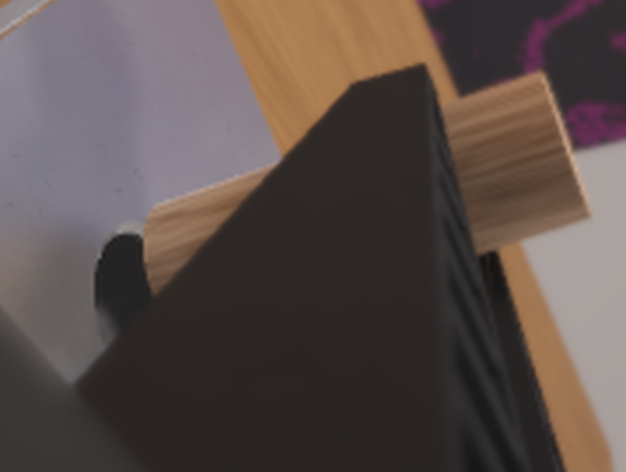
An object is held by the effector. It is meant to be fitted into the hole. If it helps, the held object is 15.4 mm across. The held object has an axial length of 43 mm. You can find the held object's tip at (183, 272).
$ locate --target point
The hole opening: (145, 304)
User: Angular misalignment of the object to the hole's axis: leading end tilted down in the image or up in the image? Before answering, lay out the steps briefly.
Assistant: Leading end at (183, 272)
30 mm back along its center line: (446, 184)
If it were straight, that would be at (451, 211)
The difference has a component of 28.3 px up in the image
At about 10.0 px/mm, that's 28.3 / 10.0 = 2.8 mm
Its back end leans asin(2.8 / 30) = 5° that way, so its leading end points down in the image
=> Down
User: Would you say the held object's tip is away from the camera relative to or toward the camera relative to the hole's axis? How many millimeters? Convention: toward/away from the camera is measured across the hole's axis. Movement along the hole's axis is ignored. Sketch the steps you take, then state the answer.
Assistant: Leading end at (183, 272), hole at (145, 304)
Gap along the axis ≈ 6.8 mm
Pushed straight in, it lands at (127, 284)
Its miss has a component of 14.8 px toward the camera
Scale that way ≈ 5.04 px/mm
Offset = 14.8 / 5.04 = 2.9 mm
=> Toward, 2.9 mm
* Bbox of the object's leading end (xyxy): [142, 203, 218, 343]
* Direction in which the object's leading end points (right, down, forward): [-0.93, 0.33, 0.17]
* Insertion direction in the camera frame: [-0.95, 0.24, 0.22]
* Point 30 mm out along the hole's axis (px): (400, 249)
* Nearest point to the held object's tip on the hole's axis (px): (200, 292)
